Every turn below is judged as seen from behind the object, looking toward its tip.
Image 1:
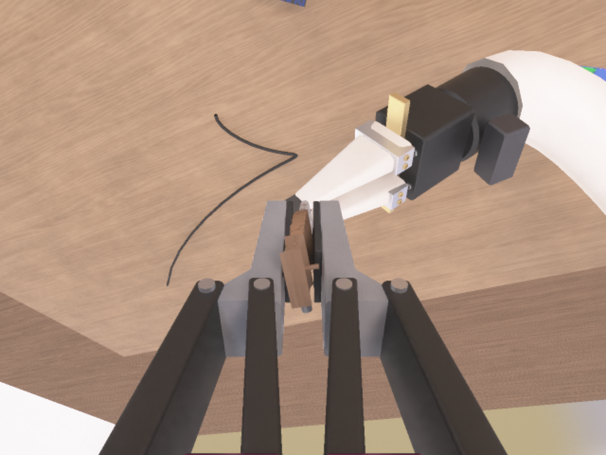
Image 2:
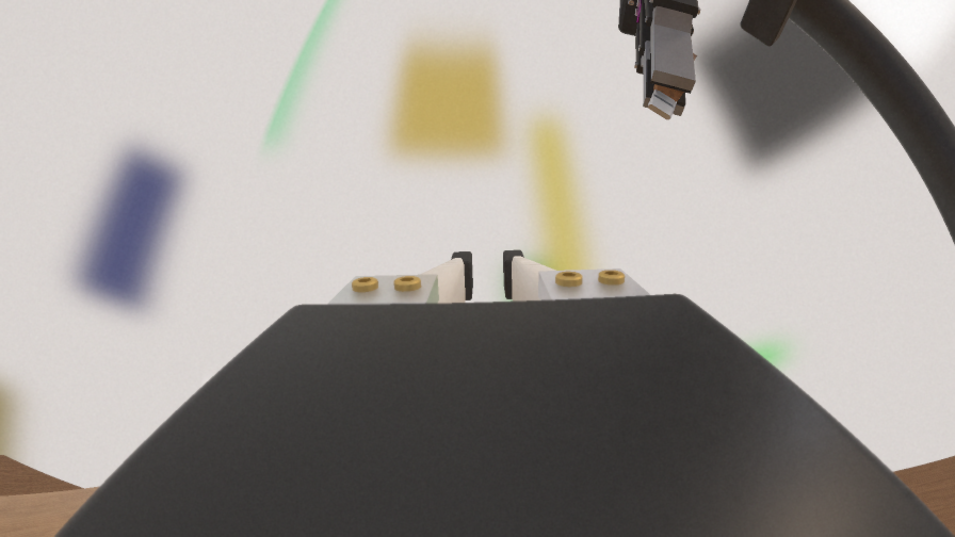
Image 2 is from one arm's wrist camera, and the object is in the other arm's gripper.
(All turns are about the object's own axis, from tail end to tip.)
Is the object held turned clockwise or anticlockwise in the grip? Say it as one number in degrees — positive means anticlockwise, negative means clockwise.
+11

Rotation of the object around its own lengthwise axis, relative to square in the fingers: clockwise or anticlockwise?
Anticlockwise

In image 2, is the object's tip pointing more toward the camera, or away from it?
Toward
